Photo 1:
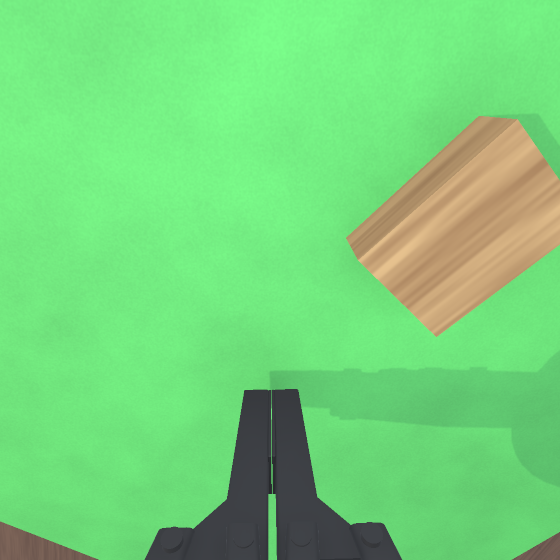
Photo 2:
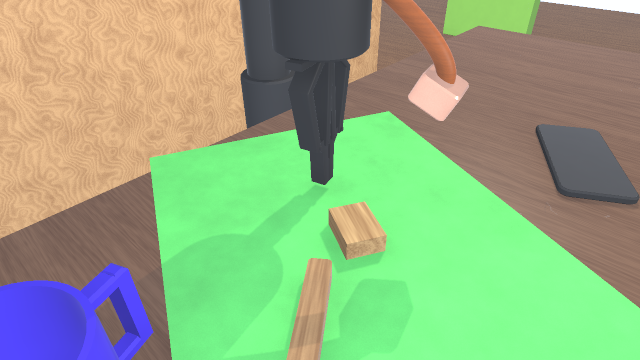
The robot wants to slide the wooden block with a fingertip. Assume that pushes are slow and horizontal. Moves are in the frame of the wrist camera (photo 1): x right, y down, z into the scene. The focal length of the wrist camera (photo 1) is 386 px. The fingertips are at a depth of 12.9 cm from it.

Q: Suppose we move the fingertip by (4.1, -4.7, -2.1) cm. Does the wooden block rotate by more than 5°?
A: No

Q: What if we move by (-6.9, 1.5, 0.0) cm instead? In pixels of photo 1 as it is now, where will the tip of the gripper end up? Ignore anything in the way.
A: (65, 452)
